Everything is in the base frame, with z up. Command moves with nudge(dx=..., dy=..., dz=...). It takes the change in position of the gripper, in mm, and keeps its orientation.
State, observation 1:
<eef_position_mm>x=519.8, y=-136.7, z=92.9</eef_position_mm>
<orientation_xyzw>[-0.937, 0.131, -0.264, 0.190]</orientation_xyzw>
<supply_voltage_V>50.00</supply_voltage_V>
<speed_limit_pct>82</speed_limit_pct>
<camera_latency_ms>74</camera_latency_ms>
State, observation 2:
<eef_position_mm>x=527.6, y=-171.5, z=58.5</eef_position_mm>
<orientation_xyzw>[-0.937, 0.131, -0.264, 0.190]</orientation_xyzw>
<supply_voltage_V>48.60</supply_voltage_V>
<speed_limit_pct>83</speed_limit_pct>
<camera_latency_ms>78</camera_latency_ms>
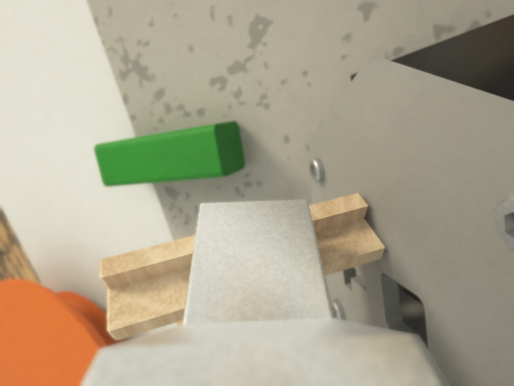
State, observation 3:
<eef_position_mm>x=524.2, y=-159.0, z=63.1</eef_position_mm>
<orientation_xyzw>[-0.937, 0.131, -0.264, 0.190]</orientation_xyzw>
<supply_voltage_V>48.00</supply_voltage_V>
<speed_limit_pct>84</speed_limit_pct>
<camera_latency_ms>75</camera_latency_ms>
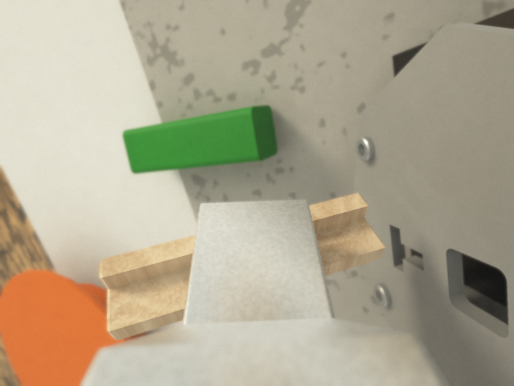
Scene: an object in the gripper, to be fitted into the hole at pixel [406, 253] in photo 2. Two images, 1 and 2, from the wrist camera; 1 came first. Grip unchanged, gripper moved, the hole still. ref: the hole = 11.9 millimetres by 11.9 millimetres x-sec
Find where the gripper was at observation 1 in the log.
x=519.8, y=-136.7, z=92.9
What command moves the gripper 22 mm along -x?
nudge(dx=-22.0, dy=0.0, dz=0.0)
